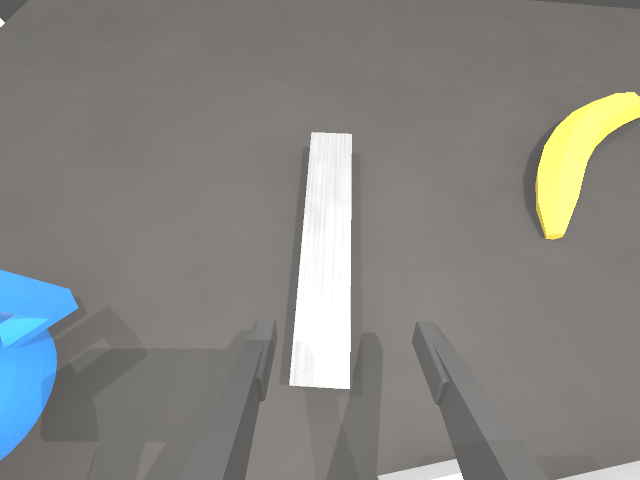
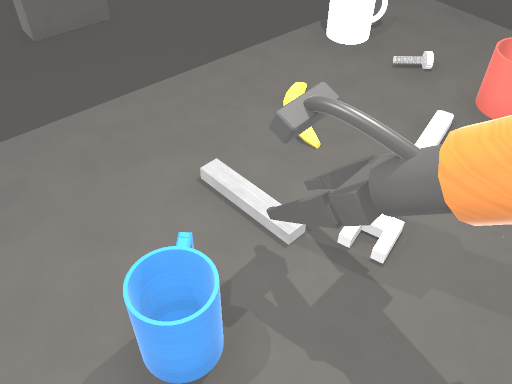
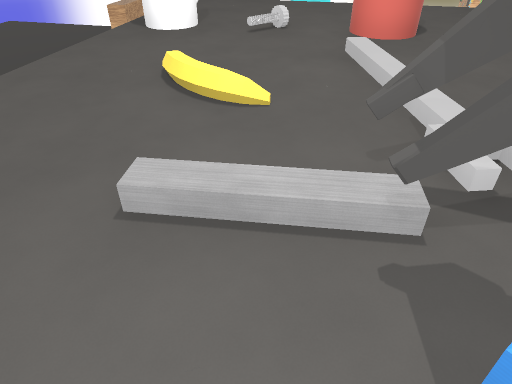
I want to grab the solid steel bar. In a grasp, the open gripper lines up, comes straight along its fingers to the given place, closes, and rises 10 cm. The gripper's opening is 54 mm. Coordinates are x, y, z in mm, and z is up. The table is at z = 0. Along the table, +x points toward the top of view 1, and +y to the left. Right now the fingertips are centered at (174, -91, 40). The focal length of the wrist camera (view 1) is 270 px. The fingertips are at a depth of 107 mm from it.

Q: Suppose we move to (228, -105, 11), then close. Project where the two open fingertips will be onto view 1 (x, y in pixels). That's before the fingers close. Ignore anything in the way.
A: (315, 235) and (409, 237)

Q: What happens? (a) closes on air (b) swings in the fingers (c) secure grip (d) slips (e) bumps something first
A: e

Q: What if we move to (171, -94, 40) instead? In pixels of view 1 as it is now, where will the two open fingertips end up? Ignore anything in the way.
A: (284, 336) and (422, 339)

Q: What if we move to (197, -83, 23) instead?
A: (268, 282) and (379, 284)

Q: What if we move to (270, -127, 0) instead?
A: (348, 185) and (429, 187)

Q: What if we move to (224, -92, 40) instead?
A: (285, 217) and (400, 219)

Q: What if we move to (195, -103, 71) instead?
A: (306, 251) and (474, 254)

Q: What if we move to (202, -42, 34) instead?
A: (177, 266) and (295, 268)

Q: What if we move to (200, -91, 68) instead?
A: (269, 240) and (429, 243)
